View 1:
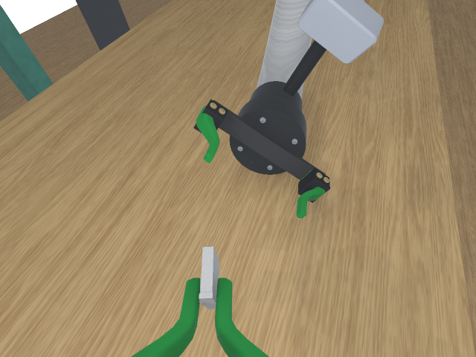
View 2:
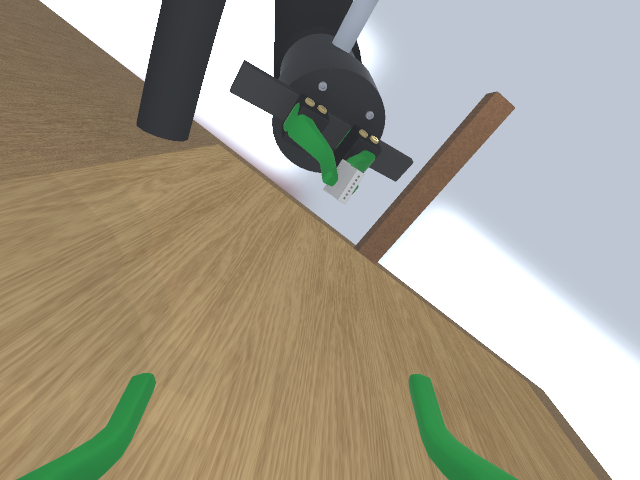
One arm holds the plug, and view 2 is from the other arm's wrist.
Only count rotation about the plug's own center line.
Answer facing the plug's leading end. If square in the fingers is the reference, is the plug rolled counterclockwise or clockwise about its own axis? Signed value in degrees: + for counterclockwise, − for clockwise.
-5

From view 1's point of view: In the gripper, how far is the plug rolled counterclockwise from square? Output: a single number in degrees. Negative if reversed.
5

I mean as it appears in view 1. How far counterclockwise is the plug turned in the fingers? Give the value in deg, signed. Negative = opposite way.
5
